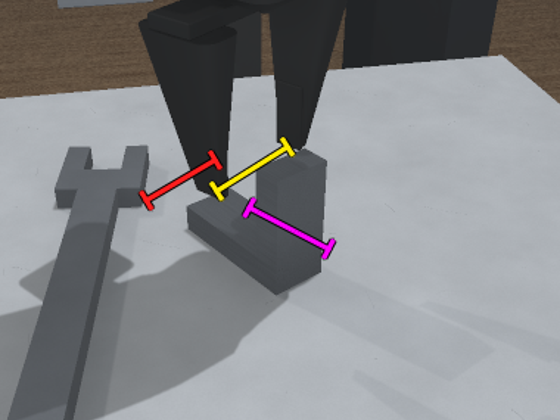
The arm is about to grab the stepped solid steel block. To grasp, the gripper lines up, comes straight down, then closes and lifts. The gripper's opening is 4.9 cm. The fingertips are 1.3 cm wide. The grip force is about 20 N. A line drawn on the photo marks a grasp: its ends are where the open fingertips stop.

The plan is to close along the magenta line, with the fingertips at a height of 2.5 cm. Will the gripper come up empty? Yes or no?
No
